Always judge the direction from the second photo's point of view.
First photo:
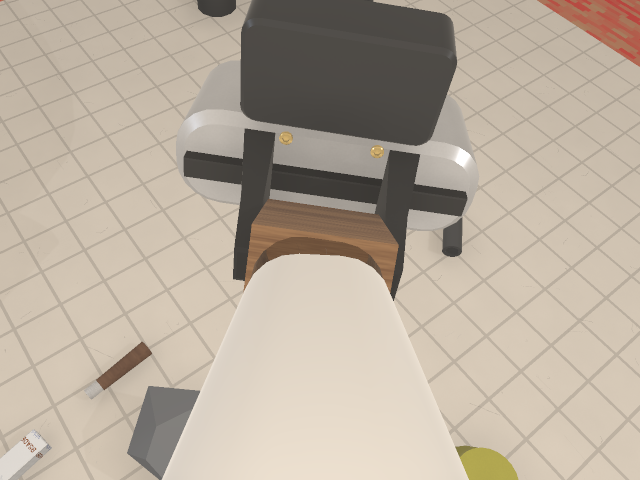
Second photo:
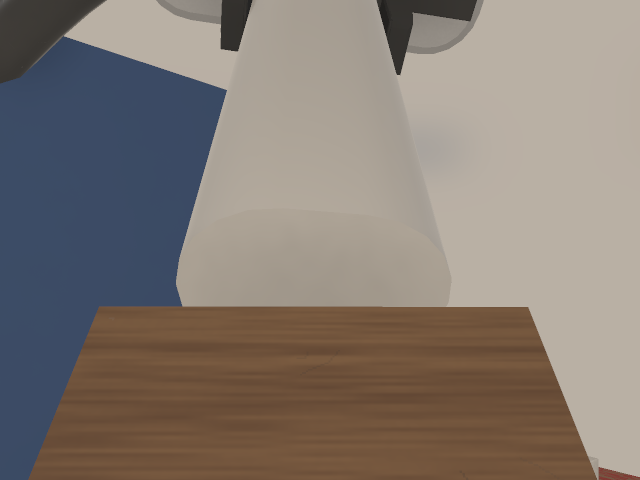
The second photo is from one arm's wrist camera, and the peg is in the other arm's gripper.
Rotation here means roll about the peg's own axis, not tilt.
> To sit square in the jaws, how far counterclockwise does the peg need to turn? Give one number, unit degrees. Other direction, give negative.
-3

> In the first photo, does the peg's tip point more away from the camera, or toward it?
Away
